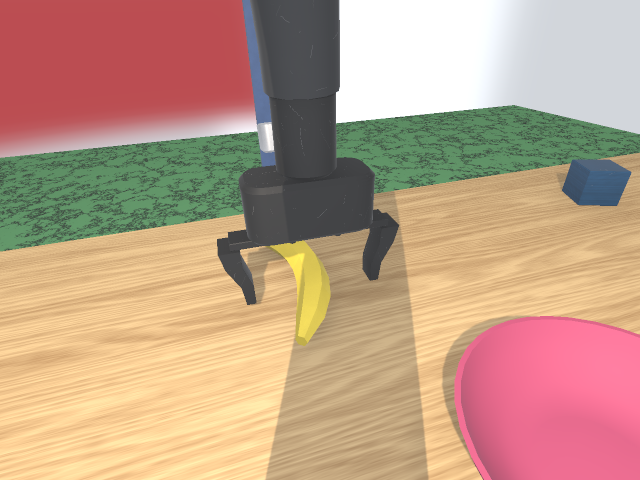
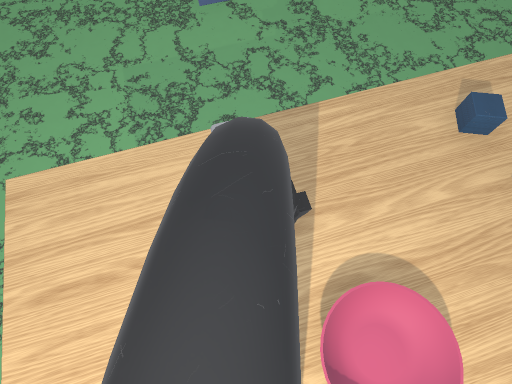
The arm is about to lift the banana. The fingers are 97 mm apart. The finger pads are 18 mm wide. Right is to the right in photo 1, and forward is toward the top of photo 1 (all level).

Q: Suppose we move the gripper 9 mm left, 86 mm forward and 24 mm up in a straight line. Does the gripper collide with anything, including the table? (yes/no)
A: no
